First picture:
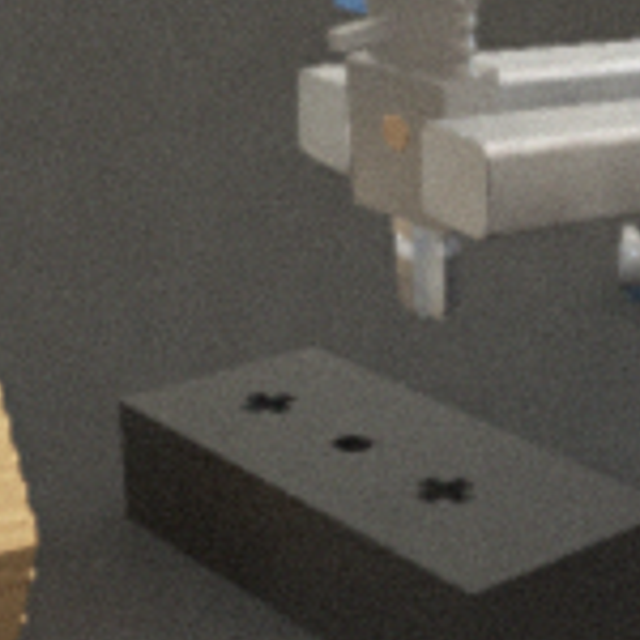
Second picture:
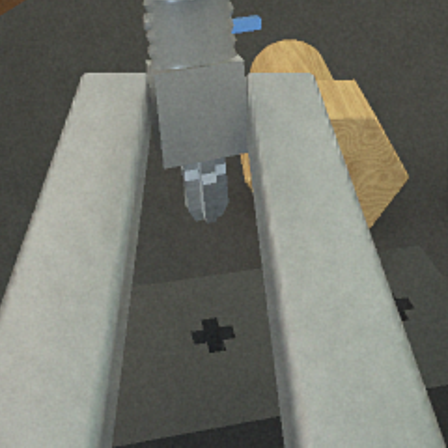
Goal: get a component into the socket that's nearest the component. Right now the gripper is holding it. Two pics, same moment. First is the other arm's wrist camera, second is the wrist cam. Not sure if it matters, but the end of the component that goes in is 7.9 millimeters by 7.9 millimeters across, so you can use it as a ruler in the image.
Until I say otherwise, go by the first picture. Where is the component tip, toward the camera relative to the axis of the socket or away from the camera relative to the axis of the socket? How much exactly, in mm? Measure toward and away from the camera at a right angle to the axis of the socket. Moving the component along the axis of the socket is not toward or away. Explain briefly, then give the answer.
The first picture: leading end at [430, 310], socket at [444, 490]
The second picture: leading end at [207, 215], socket at [213, 334]
Let g be the gap along the axis, d the offset away from the first picture's camera, and s the offset to the right in the first picture
s ≈ -2.4 mm
In the first picture it looks 22.2 mm out along the axis: 0.9 g + 0.43 d = 22.2
In the second picture it looks -1.3 mm across the axis (right is positive): 0.87 d - 0.49 s = -1.3
Solving: g = 26.0 mm, d = -2.8 mm
Answer: toward, 2.8 mm
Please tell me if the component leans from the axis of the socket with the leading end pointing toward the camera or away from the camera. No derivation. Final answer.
away
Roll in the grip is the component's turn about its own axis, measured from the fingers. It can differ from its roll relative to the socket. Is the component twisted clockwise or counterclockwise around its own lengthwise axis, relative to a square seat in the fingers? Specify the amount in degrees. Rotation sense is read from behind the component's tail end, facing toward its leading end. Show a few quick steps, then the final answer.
Across its leading end, its midline runs from [415, 317] to [445, 303]
Square in the fingers, that would run from [412, 315] to [448, 305]
So it's rolled about 14° counterclockwise
Answer: counterclockwise, 14°
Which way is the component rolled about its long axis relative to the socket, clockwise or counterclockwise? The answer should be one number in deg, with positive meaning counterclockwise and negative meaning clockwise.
3
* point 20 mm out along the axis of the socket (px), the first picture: [448, 347]
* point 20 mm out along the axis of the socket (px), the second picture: [214, 253]
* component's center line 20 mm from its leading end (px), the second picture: [199, 118]
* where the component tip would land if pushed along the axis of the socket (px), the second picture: [207, 321]
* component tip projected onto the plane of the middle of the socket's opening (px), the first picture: [426, 499]
